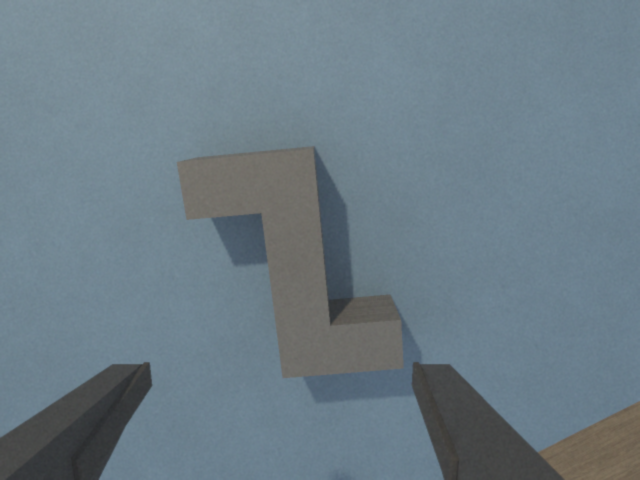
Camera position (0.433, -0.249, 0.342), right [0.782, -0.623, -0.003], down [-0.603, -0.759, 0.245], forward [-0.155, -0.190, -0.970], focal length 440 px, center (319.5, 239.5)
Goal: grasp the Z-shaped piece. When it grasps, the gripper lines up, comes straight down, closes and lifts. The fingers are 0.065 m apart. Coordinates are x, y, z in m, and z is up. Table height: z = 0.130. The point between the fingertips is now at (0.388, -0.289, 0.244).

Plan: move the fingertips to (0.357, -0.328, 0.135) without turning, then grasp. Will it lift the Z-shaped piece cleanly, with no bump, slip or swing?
No.
